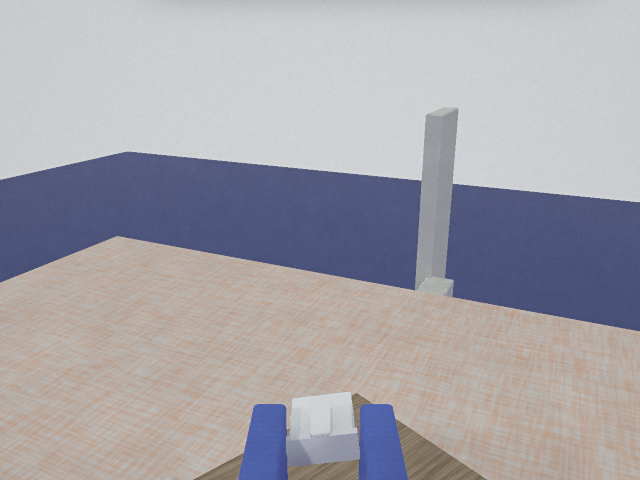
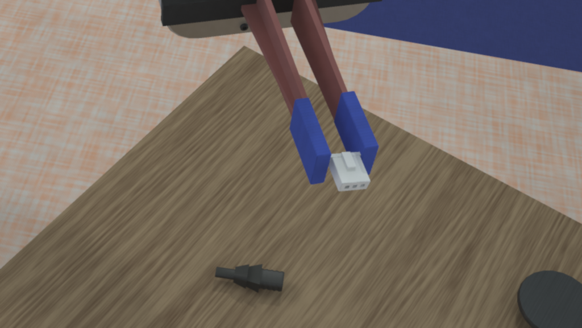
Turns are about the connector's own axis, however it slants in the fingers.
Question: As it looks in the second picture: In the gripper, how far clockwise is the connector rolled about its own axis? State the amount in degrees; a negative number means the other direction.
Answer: +8
